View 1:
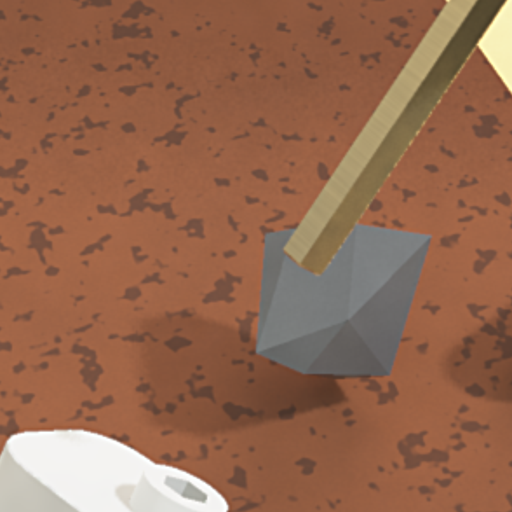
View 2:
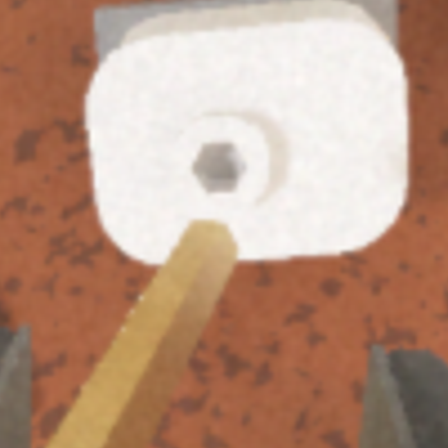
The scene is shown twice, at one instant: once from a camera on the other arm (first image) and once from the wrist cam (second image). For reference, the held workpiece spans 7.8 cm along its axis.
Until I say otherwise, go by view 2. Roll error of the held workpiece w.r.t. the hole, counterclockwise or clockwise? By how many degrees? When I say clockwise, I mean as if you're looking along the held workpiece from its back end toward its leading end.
clockwise, 8 deg
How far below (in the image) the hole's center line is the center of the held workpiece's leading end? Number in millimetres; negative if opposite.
1
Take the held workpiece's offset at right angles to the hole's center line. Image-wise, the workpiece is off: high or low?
Low
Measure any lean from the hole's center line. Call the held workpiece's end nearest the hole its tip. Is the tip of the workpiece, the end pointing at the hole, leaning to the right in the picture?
Yes
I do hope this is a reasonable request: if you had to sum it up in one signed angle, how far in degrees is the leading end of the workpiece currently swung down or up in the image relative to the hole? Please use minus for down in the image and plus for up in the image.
+2°
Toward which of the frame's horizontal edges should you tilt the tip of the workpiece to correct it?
Toward the bottom edge
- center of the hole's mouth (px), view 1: (185, 489)
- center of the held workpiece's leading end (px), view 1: (302, 262)
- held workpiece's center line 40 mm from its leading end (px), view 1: (443, 52)
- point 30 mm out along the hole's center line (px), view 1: (263, 334)
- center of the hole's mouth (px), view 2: (219, 167)
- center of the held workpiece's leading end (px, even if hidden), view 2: (207, 247)
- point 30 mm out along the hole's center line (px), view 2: (211, 213)
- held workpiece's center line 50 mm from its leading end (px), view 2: (118, 407)
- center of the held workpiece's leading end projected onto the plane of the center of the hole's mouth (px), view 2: (219, 174)
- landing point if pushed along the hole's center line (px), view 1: (189, 489)
